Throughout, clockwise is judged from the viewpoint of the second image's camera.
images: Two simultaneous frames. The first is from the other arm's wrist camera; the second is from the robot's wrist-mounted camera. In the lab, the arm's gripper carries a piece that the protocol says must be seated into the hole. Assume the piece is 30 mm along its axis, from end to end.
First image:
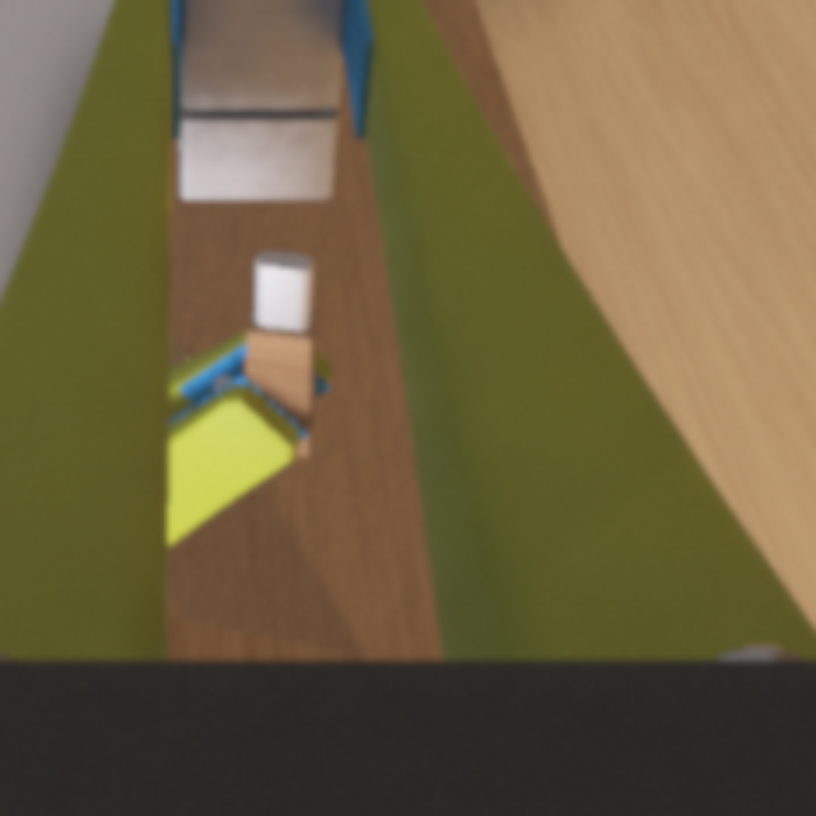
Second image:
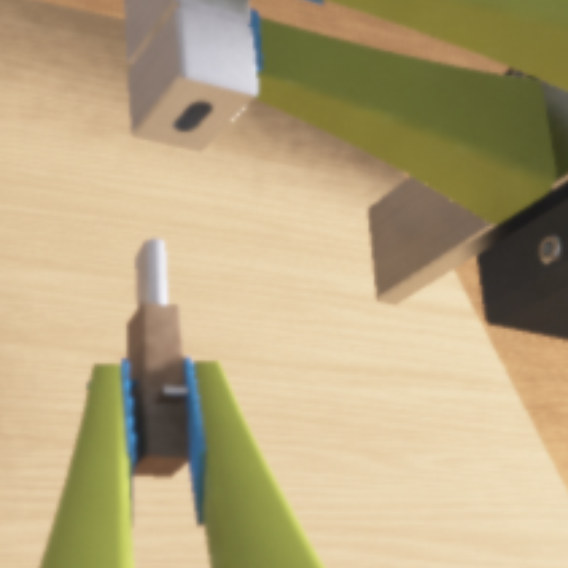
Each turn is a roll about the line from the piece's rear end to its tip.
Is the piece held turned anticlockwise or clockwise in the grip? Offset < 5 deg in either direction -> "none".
Clockwise
